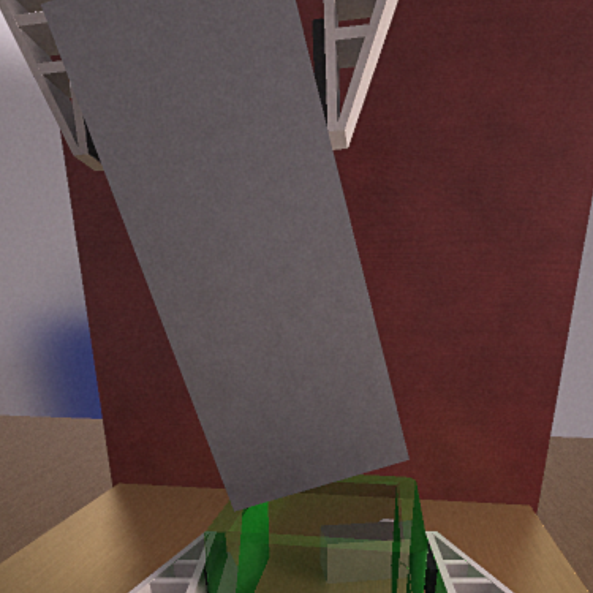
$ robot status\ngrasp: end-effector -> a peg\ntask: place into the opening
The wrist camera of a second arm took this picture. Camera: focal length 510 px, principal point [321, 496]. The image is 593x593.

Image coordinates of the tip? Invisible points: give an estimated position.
[317, 461]

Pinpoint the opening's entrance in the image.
[324, 503]

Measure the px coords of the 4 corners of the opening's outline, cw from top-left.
[267, 476], [396, 482], [401, 540], [231, 530]

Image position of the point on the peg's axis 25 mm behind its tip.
[288, 367]

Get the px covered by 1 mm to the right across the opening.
3.6

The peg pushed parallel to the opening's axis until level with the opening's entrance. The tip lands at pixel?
[317, 510]

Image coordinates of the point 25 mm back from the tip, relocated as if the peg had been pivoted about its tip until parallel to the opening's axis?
[318, 363]

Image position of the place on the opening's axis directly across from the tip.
[325, 455]

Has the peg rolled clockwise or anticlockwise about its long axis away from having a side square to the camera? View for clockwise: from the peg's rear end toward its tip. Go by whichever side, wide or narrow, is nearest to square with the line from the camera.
clockwise

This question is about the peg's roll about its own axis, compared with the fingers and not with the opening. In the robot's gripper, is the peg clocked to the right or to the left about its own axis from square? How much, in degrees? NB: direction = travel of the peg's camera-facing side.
right, 9°

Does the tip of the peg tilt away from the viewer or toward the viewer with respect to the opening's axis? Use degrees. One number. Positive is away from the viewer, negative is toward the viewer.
-1

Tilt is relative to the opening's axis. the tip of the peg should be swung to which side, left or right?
left

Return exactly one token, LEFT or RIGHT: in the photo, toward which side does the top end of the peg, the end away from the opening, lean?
LEFT

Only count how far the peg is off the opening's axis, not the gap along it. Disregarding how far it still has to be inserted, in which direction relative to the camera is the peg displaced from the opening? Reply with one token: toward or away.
toward

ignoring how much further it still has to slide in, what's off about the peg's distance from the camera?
it's too close

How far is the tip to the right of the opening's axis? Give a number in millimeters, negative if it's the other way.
-1.9

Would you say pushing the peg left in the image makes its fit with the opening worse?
Yes

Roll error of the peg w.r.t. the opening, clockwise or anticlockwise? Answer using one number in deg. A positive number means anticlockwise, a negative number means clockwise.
+9
